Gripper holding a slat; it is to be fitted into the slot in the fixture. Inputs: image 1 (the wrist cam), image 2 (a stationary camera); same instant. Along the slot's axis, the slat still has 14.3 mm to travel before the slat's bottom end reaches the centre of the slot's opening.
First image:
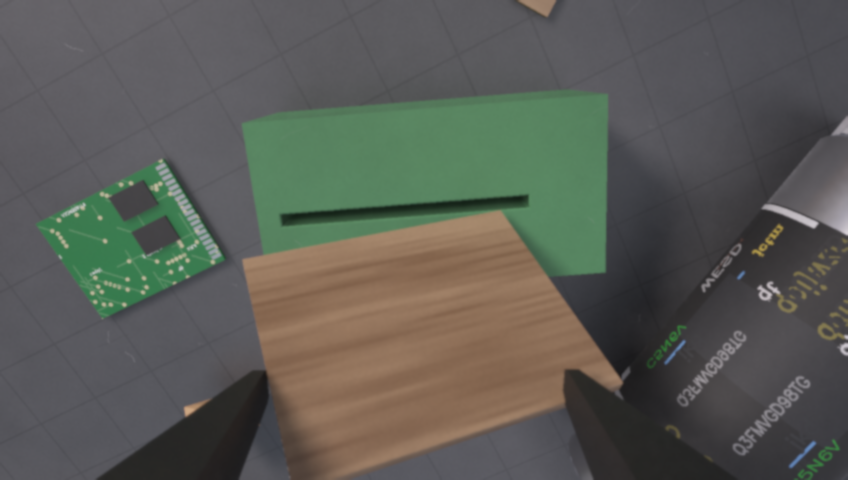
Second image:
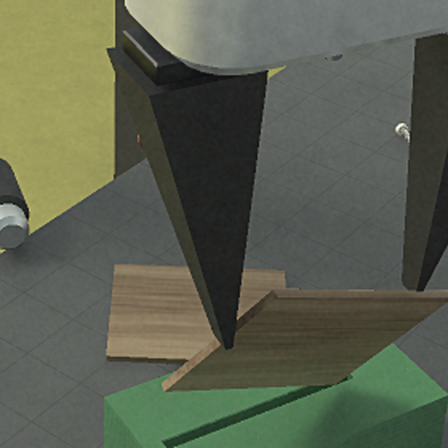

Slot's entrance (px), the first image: [405, 211]
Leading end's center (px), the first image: [380, 236]
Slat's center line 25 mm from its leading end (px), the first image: [414, 308]
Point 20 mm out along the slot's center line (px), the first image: [403, 230]
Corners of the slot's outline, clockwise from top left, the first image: [280, 214], [529, 195], [529, 207], [282, 227]
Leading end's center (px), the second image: [251, 384]
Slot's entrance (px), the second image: [261, 408]
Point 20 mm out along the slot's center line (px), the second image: [264, 358]
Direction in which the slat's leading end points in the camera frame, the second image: [-0.51, 0.59, 0.63]
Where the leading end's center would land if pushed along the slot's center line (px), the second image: [249, 419]
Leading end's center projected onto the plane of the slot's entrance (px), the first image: [384, 222]
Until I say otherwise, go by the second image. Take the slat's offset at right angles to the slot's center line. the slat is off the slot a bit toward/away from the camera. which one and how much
toward, 5.8 mm
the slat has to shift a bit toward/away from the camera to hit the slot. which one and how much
away, 5.8 mm
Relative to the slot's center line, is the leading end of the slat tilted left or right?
Left
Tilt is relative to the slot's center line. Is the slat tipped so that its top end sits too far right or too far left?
right
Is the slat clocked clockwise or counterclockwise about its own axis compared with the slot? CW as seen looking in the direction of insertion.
Clockwise
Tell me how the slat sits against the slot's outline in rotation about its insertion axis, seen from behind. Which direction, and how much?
Clockwise, 5 degrees
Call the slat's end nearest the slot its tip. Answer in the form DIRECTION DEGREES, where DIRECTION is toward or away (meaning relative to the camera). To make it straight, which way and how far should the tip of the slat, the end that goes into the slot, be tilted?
toward 14
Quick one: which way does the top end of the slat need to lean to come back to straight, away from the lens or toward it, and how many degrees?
Away from the lens, 14°
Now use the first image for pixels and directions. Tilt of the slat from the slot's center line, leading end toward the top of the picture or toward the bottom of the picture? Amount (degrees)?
27° up
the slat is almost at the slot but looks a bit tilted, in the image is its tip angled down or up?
its tip is angled up.
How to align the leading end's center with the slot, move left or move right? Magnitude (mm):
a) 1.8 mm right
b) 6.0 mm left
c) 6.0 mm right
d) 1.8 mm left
c
